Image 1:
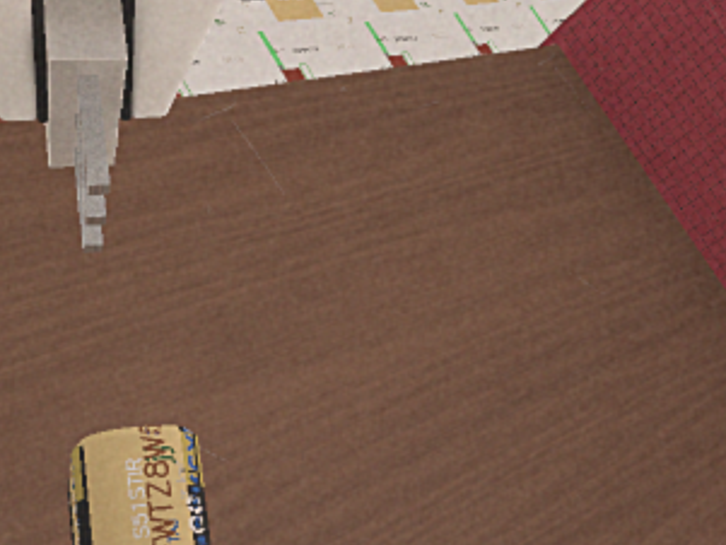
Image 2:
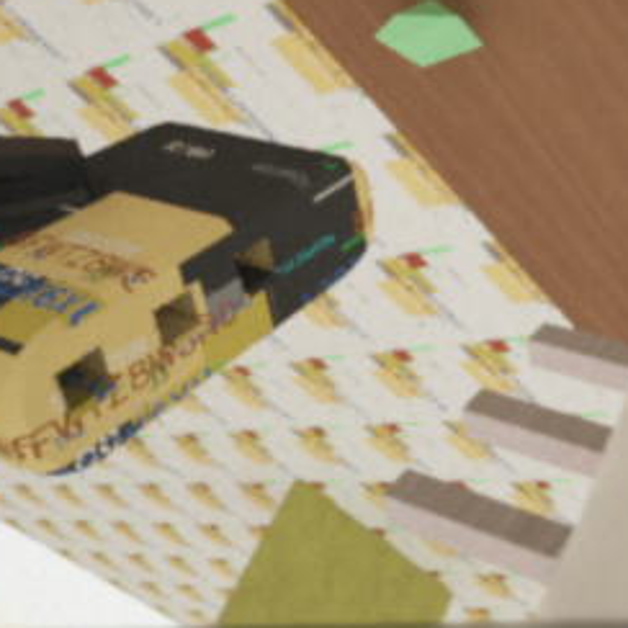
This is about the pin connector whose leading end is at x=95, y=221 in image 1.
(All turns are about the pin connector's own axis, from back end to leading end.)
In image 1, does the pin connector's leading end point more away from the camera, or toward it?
Toward

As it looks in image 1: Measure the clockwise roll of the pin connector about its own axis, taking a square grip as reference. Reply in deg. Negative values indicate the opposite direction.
0
